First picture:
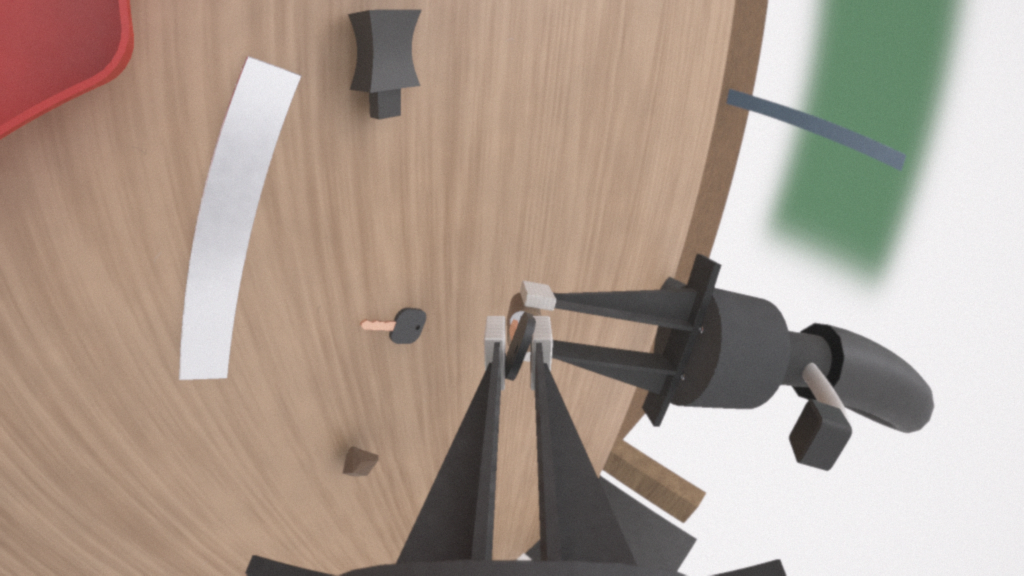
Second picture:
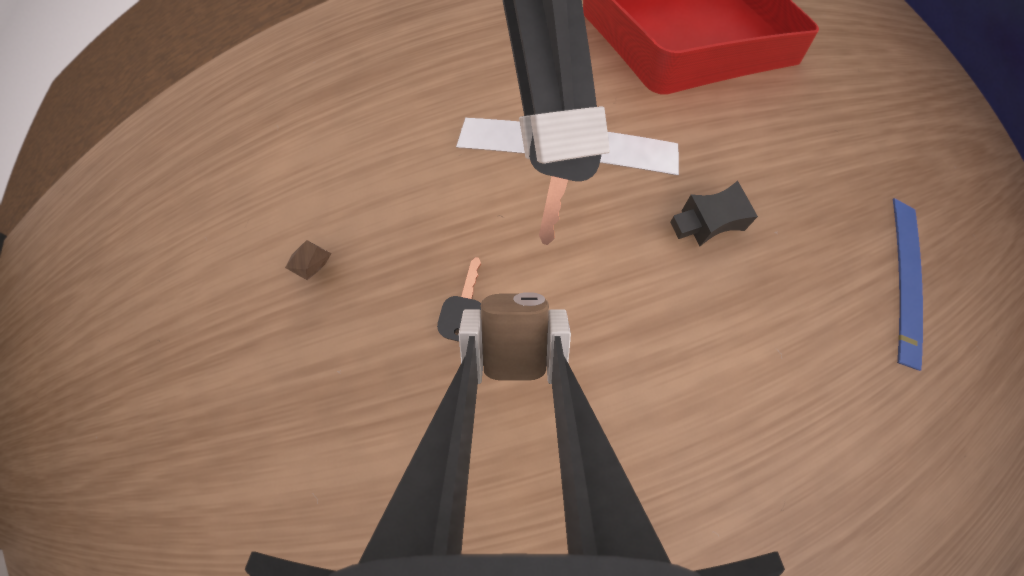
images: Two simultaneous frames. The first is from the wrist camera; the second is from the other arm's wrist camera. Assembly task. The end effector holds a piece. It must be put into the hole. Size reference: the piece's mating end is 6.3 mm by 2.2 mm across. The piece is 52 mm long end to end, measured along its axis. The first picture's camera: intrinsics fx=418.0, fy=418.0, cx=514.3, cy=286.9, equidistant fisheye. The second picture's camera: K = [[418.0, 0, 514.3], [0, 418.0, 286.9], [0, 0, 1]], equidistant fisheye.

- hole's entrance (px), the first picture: (521, 321)
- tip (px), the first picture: (513, 324)
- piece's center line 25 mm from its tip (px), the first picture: (516, 336)
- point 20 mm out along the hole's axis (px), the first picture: (523, 337)
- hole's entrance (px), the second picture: (529, 298)
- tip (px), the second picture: (545, 243)
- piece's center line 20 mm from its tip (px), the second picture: (556, 193)
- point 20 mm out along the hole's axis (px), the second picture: (529, 249)
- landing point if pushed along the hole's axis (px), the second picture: (544, 292)
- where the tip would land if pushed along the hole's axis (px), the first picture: (512, 309)
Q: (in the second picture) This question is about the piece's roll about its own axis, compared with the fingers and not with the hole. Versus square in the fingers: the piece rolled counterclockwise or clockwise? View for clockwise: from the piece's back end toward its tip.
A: clockwise
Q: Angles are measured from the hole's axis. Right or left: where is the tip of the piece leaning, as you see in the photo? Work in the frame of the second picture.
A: left
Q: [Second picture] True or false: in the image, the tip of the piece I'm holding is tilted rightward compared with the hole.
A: False
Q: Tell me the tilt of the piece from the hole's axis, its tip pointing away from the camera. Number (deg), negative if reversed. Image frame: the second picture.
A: -1
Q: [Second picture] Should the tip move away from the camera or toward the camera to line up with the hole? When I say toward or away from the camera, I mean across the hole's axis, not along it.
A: toward
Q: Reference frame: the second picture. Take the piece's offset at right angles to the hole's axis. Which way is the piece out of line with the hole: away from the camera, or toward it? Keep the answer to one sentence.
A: It is out of line away from the camera.
